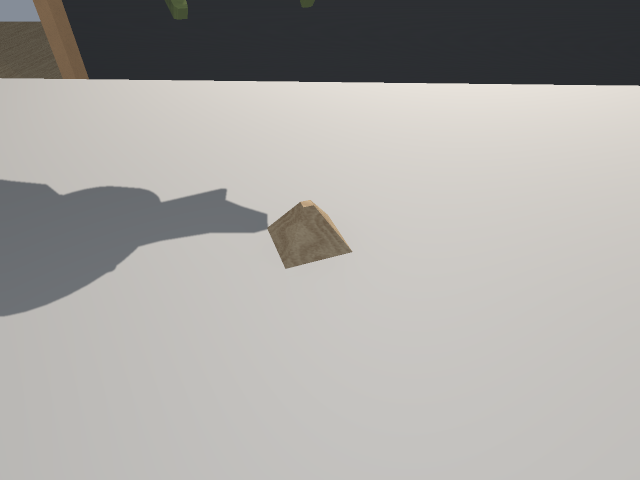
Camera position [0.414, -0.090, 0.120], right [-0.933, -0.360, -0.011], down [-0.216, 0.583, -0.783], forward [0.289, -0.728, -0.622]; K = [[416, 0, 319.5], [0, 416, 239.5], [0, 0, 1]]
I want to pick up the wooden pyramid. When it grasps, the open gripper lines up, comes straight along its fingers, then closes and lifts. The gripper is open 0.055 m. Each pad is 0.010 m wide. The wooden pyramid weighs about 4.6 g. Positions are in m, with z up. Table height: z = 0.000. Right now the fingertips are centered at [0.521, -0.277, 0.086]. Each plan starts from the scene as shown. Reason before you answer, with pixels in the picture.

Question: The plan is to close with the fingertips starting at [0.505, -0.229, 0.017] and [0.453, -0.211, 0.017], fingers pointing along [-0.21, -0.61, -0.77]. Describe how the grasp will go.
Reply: Open fingertips: [247, 197] and [340, 246]
Their height above the table: 0.017 m
Way in: clear.
Between the pads: nothing. They close 0.003 m short of it.
Answer: The fingers miss it, and close on air.

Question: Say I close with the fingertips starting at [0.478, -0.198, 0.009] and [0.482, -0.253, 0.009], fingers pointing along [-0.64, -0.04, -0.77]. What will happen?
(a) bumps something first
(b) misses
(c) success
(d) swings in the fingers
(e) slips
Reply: Open fingertips: [271, 265] and [314, 195]
Their height above the table: 0.009 m
Way in: clear.
The fingers overlap it by 0.007 m from their tips.
They meet a corner or a slope.
That's too steep for friction to hold.
Answer: e
